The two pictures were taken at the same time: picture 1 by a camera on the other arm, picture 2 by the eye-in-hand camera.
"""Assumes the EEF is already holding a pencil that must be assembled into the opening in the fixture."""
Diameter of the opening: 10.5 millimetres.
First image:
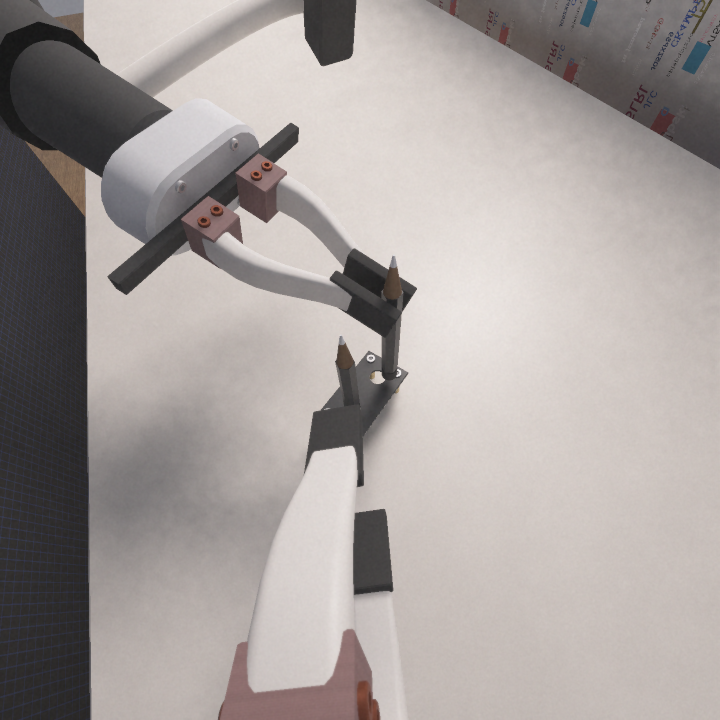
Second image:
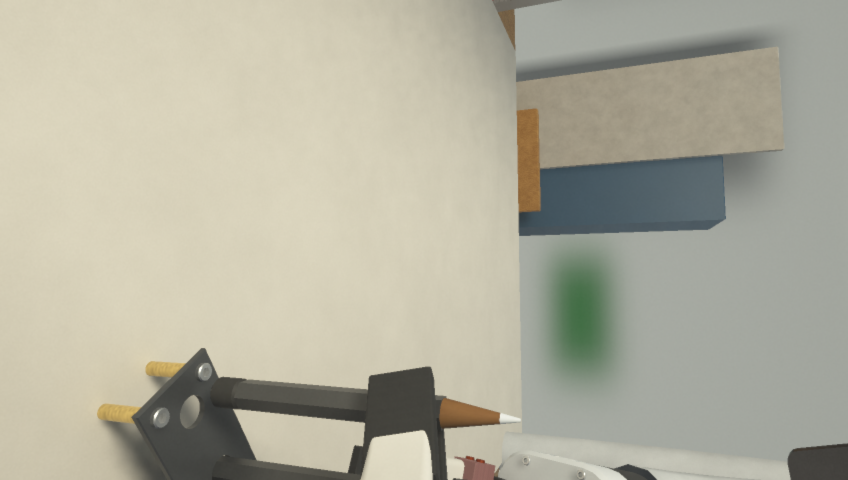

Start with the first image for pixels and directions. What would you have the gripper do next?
Tilt the pencil's back end 2 degrees away from the viewer, pivoting on its leading end. Shift the pencil 7.3 mm to the left and 1.6 mm away from the viewer. Then push it straight in.
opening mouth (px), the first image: (377,376)
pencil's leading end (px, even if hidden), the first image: (389,374)
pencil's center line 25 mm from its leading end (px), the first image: (389,353)
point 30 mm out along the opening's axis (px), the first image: (377,350)
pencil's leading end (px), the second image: (218,391)
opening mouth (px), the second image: (192,411)
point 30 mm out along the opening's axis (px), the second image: (269,419)
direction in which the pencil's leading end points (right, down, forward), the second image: [-0.95, 0.01, 0.32]
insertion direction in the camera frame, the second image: [-0.94, 0.03, 0.35]
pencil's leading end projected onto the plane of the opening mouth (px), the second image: (203,390)
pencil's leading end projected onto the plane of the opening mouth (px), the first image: (388,379)
